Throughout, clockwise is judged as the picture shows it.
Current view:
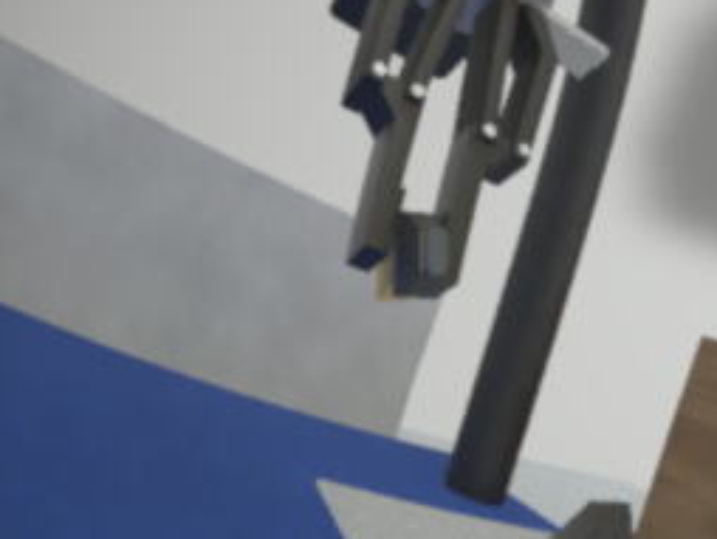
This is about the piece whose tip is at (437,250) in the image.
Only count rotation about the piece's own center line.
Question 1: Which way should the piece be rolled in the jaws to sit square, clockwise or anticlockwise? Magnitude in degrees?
clockwise, 18°

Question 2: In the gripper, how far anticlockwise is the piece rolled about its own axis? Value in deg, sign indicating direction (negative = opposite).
18
